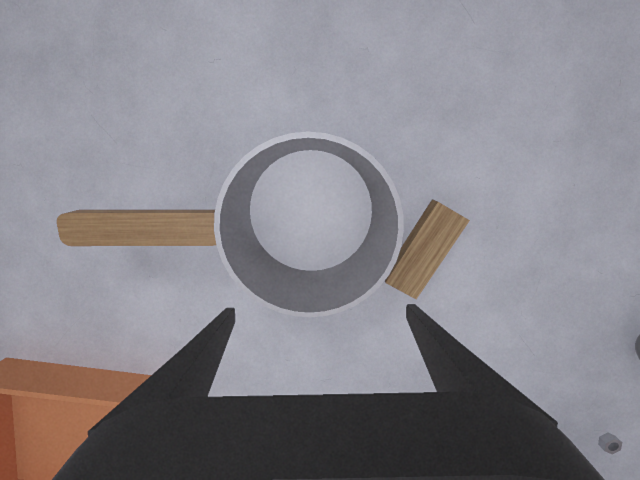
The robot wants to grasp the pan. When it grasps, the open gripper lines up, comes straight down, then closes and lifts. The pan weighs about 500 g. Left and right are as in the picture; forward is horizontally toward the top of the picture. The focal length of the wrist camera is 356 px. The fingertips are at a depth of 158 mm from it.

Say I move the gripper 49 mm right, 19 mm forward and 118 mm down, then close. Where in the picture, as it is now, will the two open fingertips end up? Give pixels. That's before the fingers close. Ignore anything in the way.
(333, 220) and (434, 219)

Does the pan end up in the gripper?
Yes
